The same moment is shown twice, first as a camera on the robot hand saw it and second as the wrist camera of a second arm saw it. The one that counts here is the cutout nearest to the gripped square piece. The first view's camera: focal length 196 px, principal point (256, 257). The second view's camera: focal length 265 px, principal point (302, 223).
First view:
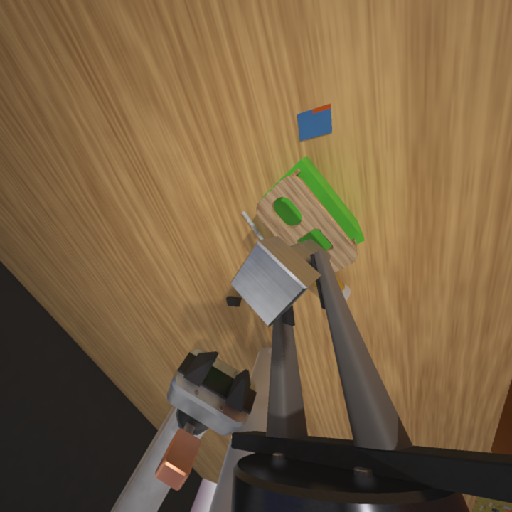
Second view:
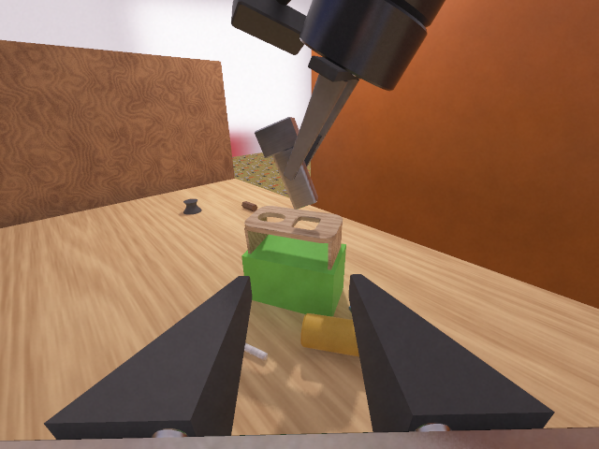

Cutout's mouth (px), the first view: (313, 245)
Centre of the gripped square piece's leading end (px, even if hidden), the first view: (311, 257)
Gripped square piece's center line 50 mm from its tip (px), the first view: (282, 274)
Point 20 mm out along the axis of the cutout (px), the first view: (310, 257)
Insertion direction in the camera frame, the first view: [0.36, -0.51, 0.79]
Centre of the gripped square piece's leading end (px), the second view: (306, 202)
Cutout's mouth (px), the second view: (306, 222)
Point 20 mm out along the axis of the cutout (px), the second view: (305, 202)
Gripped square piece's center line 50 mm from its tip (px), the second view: (285, 149)
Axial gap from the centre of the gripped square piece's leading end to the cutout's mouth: 20 mm
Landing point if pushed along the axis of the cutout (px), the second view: (306, 222)
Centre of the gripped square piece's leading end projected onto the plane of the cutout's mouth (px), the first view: (315, 245)

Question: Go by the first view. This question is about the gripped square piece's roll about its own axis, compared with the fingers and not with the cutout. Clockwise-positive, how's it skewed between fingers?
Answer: -18°

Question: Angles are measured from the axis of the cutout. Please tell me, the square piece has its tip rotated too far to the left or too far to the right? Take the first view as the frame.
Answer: Too far to the right.

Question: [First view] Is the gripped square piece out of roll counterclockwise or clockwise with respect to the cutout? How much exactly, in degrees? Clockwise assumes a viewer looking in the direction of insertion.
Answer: Counterclockwise, 17°

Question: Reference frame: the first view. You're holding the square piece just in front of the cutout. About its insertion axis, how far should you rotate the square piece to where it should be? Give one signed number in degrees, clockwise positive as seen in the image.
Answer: +17°

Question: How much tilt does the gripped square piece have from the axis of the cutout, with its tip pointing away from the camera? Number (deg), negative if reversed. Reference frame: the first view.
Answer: 16

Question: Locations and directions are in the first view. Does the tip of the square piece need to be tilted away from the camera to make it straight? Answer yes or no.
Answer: no

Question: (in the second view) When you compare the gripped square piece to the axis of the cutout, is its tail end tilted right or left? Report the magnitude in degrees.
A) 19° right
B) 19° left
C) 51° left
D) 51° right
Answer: B

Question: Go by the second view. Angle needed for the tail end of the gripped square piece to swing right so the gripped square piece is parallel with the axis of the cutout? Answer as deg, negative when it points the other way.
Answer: 19
